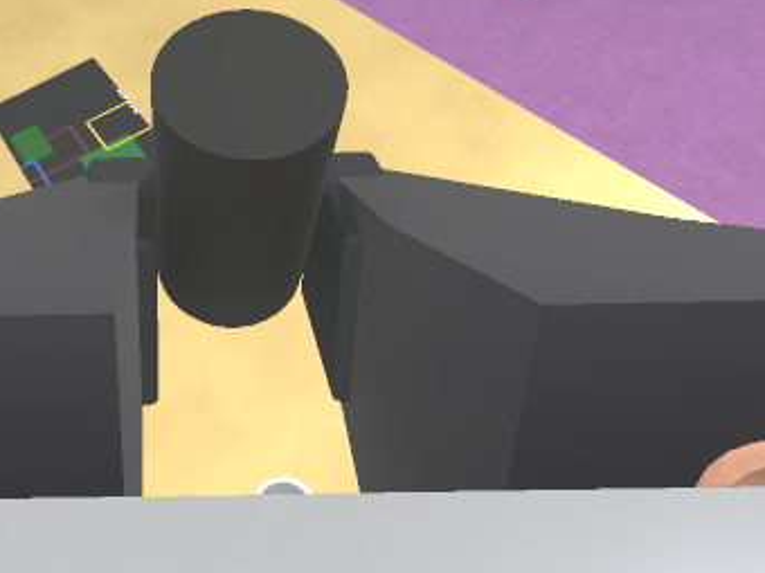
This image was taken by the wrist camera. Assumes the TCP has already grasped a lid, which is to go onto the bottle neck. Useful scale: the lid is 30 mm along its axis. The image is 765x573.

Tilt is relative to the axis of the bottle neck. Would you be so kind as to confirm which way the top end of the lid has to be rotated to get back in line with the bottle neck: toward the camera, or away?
Away

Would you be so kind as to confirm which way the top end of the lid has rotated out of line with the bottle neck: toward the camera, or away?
Toward

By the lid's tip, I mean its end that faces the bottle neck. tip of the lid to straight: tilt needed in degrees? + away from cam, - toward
-11°

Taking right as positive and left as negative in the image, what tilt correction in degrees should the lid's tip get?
9°

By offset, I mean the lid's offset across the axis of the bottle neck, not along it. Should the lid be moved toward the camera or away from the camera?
toward the camera

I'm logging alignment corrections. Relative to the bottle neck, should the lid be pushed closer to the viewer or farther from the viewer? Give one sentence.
It should be pushed closer to the viewer.
